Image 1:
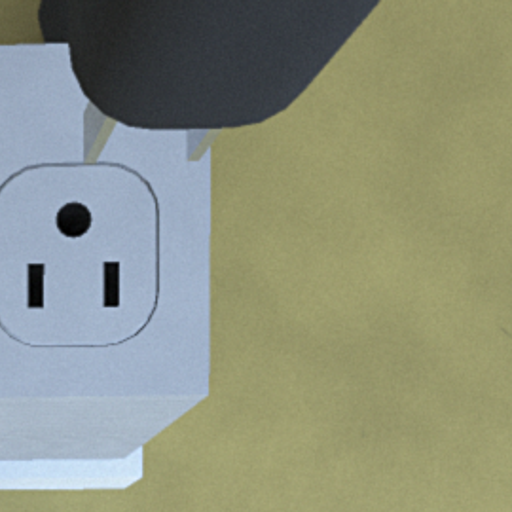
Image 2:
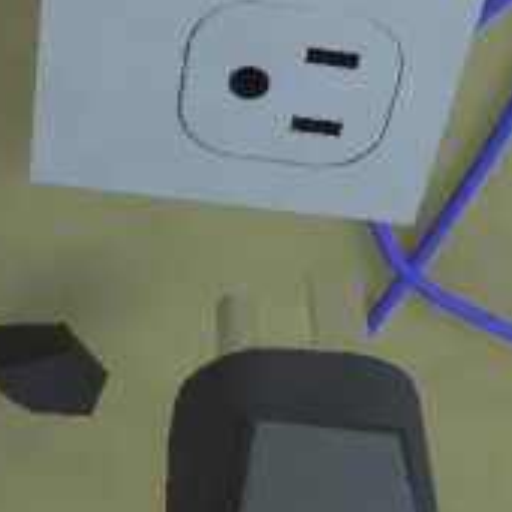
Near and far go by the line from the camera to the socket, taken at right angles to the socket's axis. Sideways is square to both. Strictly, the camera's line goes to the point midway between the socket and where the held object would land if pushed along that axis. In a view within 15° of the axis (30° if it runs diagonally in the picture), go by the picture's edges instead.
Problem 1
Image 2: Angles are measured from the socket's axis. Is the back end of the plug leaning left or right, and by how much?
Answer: Right, 3°
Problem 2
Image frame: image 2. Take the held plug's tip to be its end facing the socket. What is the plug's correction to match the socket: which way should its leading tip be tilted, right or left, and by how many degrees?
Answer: Right, 3 degrees
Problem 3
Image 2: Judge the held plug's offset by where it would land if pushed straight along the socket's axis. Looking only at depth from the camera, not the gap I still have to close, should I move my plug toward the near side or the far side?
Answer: Toward the near side.
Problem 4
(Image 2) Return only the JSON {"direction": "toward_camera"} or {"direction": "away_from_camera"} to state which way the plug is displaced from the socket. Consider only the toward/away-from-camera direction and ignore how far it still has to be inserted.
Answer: {"direction": "away_from_camera"}
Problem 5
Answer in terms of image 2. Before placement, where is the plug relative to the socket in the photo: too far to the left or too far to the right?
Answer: It's too far to the left.
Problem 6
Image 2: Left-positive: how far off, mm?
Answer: 1.4 mm
